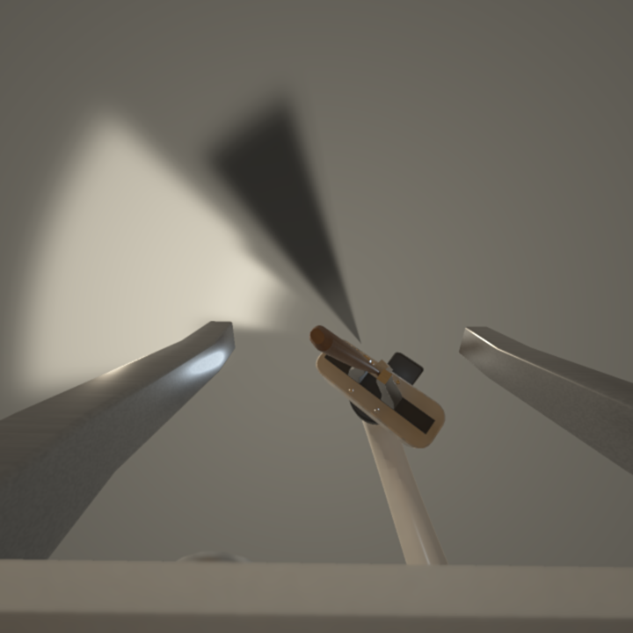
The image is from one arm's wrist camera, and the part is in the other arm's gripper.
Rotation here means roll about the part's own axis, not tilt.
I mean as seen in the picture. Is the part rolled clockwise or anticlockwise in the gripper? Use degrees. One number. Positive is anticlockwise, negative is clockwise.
-13
